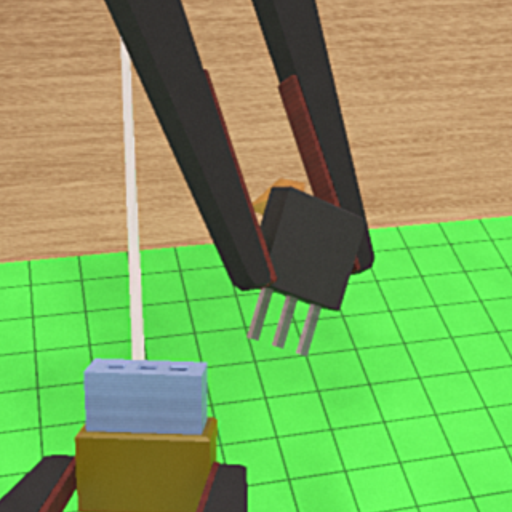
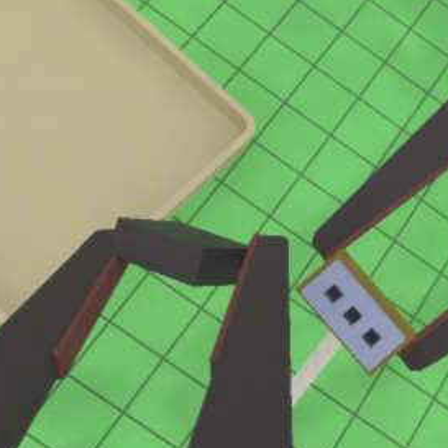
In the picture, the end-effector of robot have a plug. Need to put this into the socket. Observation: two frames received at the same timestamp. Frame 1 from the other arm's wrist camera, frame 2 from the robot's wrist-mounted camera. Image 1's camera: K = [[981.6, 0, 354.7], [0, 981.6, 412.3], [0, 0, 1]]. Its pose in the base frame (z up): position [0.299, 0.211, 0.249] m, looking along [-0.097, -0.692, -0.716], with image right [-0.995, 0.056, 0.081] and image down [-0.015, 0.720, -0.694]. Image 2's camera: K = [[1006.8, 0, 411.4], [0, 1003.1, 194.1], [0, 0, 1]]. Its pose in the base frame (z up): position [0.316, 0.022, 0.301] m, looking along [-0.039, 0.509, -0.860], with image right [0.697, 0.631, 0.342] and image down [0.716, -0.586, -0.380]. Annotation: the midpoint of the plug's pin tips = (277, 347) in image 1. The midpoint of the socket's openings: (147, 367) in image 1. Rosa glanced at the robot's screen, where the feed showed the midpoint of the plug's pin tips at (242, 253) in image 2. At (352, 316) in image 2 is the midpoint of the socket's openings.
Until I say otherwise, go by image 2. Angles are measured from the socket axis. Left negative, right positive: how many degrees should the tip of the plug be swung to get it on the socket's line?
-22°
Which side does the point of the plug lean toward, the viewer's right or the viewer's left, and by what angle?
The viewer's right, 22°
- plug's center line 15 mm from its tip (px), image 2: (193, 252)
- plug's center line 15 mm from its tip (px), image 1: (302, 262)
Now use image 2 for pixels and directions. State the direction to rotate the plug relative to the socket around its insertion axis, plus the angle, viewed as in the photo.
clockwise, 32°
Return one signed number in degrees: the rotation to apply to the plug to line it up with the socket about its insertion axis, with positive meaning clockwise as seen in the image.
32
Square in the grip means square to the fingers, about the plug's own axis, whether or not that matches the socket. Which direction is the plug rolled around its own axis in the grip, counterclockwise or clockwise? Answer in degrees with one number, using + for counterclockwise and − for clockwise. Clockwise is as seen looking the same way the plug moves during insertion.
-15
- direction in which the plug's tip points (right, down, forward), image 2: [0.37, 0.07, 0.93]
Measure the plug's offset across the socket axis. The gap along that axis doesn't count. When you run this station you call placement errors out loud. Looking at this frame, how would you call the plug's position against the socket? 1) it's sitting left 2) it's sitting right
1
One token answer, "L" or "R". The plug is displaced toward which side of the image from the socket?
L
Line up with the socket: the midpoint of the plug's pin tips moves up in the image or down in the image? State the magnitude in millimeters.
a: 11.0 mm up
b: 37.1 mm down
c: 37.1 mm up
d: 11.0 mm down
d
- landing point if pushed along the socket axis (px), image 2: (244, 253)
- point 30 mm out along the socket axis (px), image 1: (143, 177)
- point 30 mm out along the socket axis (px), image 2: (340, 328)
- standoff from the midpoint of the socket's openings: 2.3 mm
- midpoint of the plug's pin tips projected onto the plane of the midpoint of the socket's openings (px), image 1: (277, 360)
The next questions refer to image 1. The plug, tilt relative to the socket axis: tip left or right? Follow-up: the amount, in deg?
16 deg left
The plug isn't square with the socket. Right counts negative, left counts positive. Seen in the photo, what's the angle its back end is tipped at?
-16°
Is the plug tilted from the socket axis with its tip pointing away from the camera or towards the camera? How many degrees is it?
15 deg towards
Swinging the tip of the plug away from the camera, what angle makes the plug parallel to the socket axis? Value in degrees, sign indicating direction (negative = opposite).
+15
